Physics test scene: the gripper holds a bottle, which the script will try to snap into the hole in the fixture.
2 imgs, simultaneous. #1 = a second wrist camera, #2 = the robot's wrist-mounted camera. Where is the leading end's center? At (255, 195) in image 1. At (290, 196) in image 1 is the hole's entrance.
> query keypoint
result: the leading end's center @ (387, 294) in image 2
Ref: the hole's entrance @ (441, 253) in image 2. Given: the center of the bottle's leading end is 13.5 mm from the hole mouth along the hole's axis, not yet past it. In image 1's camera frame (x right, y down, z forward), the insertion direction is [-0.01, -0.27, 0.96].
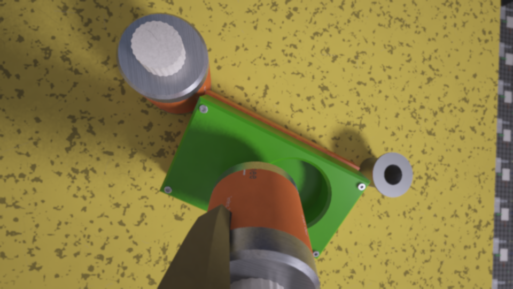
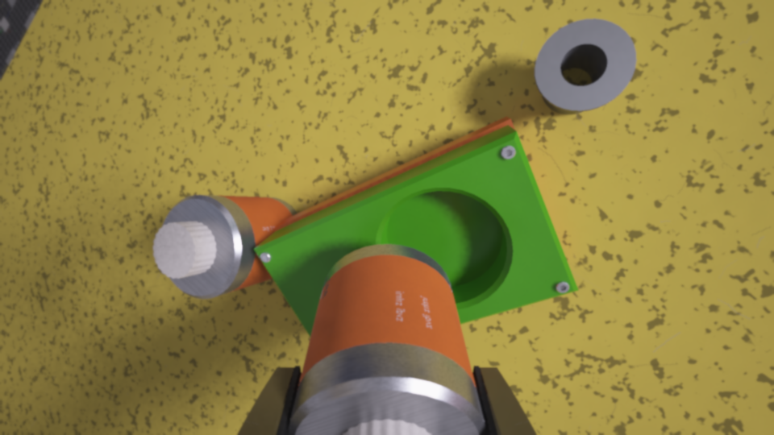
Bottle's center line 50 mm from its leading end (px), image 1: (254, 273)
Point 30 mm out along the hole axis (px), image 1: (297, 222)
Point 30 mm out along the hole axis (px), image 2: (438, 291)
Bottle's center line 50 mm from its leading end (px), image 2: (387, 413)
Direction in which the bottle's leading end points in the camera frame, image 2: [0.00, -0.48, 0.88]
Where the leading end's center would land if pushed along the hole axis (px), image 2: (392, 278)
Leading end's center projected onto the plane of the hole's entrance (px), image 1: (255, 185)
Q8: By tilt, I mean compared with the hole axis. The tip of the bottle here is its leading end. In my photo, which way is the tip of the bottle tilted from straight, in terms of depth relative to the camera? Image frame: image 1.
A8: Toward the camera
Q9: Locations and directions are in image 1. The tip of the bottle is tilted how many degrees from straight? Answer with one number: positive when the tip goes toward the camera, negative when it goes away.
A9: +13°
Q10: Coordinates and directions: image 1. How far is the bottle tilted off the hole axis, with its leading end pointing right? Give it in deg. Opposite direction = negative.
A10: 3
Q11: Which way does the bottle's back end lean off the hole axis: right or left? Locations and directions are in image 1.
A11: Left
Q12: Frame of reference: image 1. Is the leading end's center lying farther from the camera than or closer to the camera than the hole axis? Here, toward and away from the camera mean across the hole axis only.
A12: Closer
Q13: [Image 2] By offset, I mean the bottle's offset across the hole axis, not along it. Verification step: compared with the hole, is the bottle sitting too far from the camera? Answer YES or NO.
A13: YES
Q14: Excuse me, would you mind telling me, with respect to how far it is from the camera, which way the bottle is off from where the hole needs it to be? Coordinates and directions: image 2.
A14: Too far from the camera
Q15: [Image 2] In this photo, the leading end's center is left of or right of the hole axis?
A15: Left
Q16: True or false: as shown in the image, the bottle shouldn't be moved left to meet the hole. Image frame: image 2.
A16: True
